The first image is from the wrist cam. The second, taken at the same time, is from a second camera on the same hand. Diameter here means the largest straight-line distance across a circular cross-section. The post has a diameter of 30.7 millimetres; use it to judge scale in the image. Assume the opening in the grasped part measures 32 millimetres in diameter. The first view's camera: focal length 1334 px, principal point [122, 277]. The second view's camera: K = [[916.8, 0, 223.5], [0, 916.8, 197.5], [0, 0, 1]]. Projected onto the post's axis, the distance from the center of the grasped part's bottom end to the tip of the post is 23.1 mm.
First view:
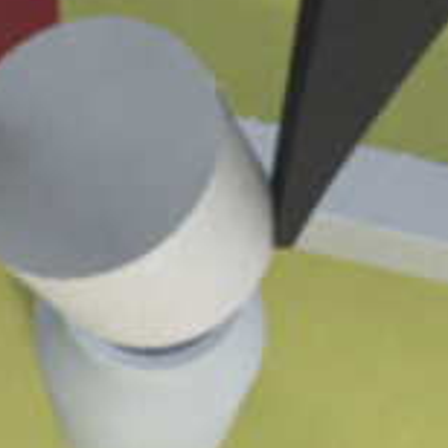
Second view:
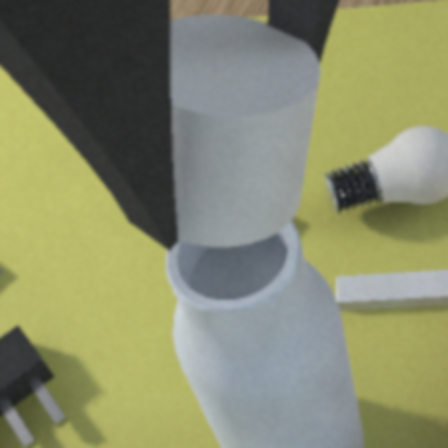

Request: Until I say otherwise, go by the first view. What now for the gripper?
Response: Tilt the grasped part's upper end 19 degrees right and 3 degrees to the near side, pivoting on its leading end. Shift the grasped part 0.9 mm to the near side. Then guide it straight on.

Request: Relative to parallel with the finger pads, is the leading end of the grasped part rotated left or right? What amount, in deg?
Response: right, 19 degrees

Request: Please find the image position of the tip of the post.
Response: [152, 278]

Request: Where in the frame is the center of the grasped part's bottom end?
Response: [155, 229]

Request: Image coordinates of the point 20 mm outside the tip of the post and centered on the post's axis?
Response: [155, 242]

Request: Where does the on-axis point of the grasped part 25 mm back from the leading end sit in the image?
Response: [95, 159]

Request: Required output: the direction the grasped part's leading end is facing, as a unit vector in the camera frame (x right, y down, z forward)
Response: [0.32, 0.32, 0.89]

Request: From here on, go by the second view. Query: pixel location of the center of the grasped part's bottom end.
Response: [214, 189]

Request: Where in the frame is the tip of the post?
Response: [232, 251]

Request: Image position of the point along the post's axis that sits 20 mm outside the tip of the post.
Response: [213, 196]

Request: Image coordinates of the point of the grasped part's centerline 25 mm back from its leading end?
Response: [222, 84]

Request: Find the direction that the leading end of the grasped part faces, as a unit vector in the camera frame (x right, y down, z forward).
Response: [-0.07, 0.77, 0.64]

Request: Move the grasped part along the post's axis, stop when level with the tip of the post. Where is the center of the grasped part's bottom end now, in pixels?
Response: [235, 253]

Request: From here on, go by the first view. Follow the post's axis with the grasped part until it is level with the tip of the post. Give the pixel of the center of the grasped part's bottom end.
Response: [152, 273]
